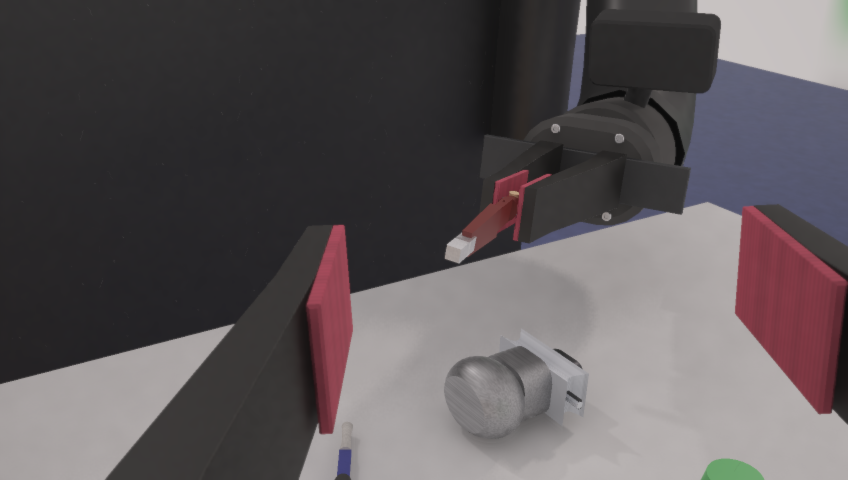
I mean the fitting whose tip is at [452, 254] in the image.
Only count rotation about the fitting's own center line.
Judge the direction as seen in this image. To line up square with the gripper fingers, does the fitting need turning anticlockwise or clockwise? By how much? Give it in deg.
anticlockwise, 6 deg
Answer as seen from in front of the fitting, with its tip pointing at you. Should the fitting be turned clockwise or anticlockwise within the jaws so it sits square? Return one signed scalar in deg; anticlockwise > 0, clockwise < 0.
6
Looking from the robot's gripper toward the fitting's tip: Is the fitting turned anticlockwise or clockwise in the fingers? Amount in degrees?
anticlockwise, 6 deg
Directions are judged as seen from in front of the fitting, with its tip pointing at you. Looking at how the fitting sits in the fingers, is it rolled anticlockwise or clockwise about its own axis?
clockwise
